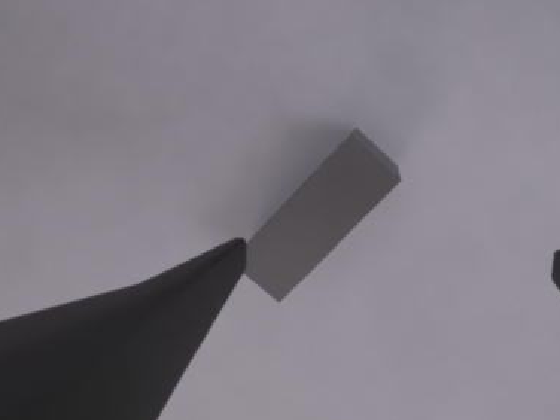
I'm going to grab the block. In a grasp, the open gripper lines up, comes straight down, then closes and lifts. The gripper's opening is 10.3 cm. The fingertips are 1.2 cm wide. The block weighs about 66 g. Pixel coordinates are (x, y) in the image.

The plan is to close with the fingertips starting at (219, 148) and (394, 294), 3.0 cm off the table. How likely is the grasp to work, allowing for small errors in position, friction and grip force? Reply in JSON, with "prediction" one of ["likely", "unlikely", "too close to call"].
{"prediction": "too close to call"}
